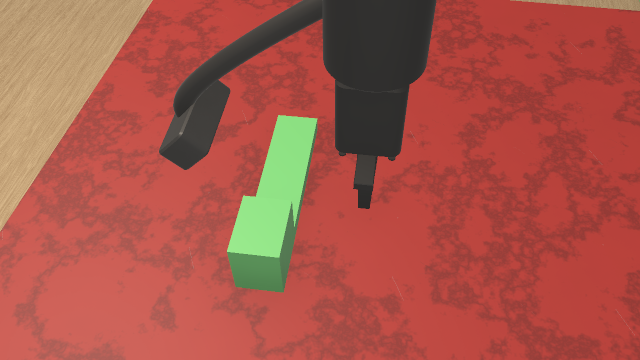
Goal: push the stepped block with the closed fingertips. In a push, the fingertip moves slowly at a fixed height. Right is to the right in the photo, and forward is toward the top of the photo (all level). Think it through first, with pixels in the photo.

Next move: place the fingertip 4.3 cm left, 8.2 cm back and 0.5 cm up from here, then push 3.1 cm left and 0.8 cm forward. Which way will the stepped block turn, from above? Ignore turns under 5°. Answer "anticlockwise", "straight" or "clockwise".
Center of mass: (273, 211)
Path: (306, 292) to (260, 281)
Looking along the push, its line passes 5.7 cm left of the center of mass.
Pushing on the left turns it clockwise.
Answer: clockwise
